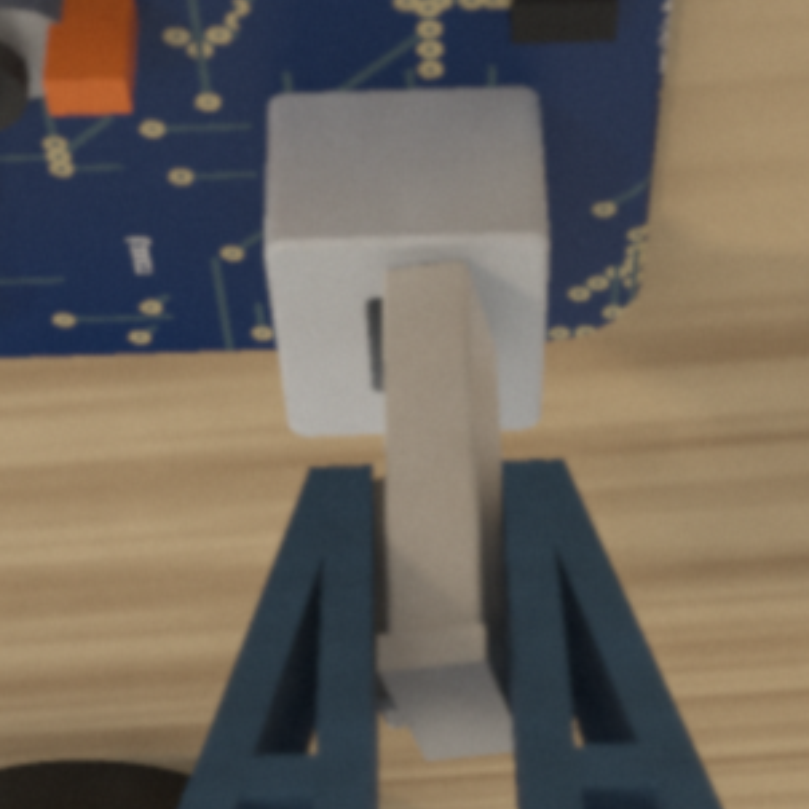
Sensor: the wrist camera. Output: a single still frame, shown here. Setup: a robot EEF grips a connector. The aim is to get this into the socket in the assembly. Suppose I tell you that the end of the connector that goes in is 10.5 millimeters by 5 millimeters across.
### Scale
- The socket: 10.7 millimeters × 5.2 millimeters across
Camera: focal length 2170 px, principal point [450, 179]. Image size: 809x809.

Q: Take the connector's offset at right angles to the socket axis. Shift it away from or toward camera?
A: Away
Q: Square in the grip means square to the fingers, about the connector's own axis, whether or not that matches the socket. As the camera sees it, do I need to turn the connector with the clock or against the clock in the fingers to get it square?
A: with
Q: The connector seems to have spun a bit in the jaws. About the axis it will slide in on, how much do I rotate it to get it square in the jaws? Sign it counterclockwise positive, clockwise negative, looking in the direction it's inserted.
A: -10°
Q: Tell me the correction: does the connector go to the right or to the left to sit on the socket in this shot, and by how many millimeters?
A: To the left, 1.8 millimeters
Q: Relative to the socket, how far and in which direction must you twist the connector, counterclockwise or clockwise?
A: Twist it 10° clockwise.
